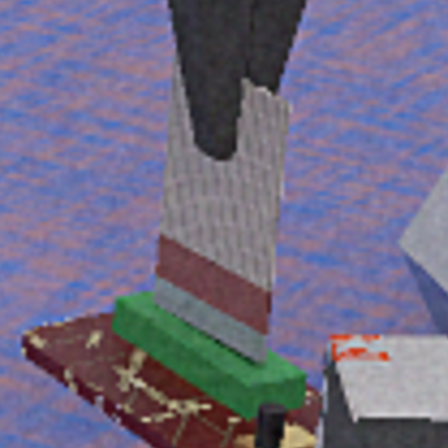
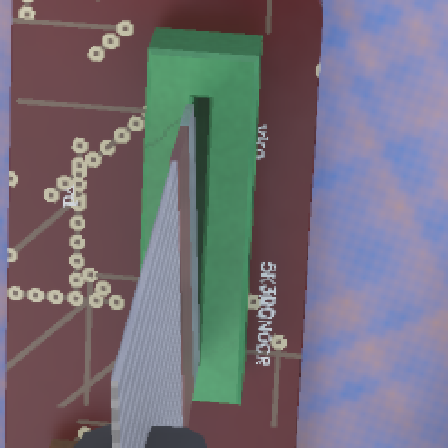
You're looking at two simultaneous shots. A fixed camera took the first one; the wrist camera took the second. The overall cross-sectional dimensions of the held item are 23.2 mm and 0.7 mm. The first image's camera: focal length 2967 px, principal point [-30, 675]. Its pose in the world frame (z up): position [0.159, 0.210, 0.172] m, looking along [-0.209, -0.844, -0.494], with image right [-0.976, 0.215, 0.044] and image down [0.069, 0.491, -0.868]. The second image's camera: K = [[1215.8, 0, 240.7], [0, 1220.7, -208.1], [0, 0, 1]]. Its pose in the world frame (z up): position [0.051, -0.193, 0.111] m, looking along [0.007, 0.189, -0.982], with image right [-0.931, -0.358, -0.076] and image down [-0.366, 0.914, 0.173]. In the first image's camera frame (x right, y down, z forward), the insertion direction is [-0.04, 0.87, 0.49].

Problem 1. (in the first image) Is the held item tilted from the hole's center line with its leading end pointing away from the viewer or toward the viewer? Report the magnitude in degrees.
0°
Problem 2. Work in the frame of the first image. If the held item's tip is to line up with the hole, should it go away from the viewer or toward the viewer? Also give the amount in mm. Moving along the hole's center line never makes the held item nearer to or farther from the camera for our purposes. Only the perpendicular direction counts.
0 mm
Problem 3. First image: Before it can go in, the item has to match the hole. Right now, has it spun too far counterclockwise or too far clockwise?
counterclockwise
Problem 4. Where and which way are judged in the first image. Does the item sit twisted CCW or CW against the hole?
It sits twisted 3° CCW.
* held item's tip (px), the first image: [208, 332]
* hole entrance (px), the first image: [208, 332]
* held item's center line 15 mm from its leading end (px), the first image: [217, 224]
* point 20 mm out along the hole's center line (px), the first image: [221, 189]
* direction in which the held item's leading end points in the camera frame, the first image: [-0.04, 0.87, 0.49]
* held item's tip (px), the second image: [192, 234]
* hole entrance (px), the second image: [195, 233]
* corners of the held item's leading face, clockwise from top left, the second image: [185, 107], [194, 107], [199, 357], [191, 357]
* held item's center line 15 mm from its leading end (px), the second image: [168, 345]
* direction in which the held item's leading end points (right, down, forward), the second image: [0.08, -0.17, 0.98]
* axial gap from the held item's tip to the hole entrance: 0 mm
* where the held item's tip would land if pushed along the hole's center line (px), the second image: [192, 234]
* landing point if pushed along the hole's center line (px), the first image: [208, 333]
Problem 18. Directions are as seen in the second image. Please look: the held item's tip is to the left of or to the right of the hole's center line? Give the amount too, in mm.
0 mm
